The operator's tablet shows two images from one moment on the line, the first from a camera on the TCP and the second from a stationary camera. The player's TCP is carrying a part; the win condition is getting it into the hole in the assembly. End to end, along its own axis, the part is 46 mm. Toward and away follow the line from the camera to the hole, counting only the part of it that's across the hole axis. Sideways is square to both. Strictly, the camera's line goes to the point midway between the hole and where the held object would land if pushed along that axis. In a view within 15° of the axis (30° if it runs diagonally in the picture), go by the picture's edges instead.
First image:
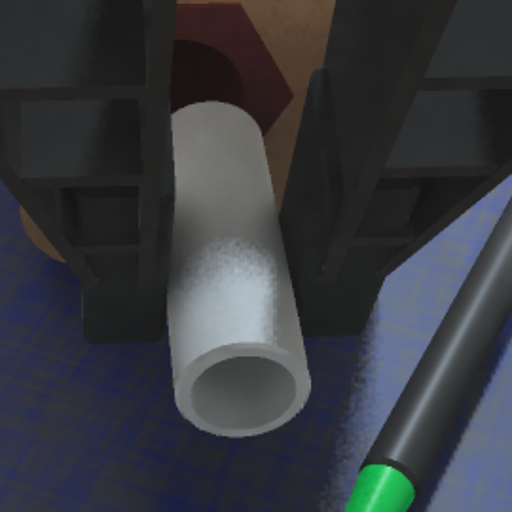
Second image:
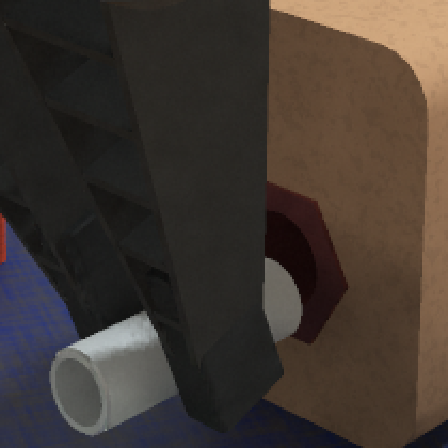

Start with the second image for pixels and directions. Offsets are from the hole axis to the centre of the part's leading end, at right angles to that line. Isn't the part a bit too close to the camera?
Yes
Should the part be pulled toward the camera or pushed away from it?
pushed
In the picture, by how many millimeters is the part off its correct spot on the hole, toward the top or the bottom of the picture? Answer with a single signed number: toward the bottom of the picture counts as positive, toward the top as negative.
+5.4 mm
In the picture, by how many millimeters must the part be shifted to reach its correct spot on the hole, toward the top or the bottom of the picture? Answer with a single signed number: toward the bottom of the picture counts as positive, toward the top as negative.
-5.4 mm
